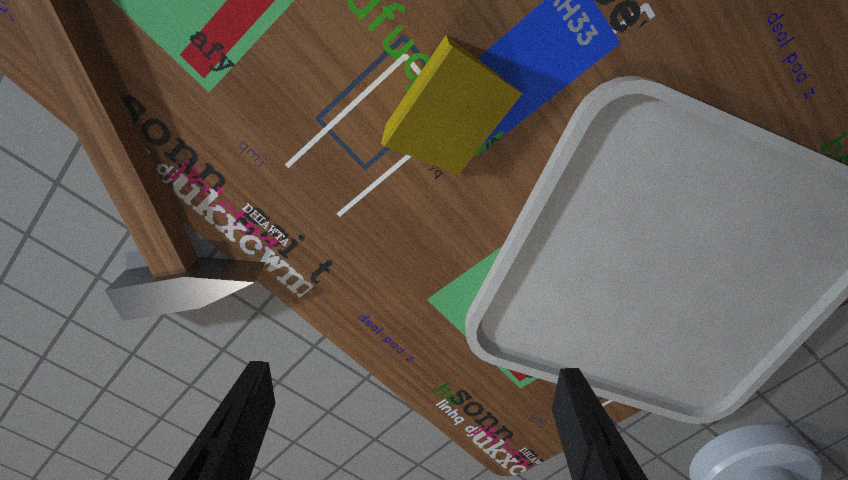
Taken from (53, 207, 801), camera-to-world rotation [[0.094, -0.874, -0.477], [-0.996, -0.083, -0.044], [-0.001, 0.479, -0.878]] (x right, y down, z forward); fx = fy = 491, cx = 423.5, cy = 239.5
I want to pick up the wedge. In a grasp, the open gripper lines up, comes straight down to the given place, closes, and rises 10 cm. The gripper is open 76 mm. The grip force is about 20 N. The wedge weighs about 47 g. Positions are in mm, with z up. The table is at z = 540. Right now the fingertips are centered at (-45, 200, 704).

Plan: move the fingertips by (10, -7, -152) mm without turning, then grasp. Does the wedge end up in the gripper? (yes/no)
no

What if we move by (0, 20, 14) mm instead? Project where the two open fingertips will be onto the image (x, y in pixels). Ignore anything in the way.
(172, 418) and (486, 424)

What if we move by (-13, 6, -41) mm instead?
(288, 322) and (503, 327)
